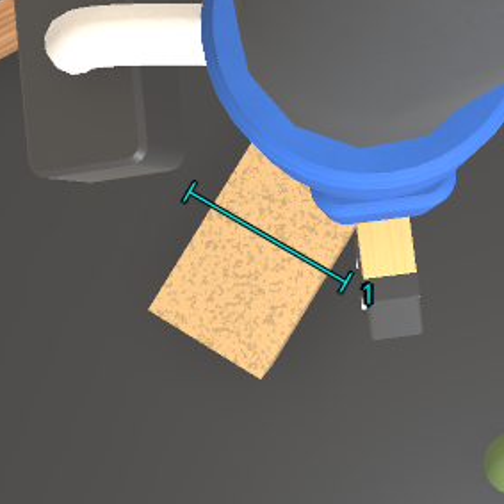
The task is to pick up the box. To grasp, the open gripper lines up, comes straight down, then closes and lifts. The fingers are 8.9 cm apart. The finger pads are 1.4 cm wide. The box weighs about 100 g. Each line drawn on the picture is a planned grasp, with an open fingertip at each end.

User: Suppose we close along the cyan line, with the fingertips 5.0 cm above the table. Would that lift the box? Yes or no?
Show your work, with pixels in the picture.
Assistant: Open fingertips: (189, 191) and (345, 282)
Way in: clear.
The fingers overlap it by 0.3 cm from their tips.
Width at the pads: 6.3 cm
Once gripped, the pads press on it head-on.
Weight: about 100 g
Center of mass: (274, 240), 0.1 cm horizontally from the middle of where it's gripped
The pads can hold that.
Answer: Yes
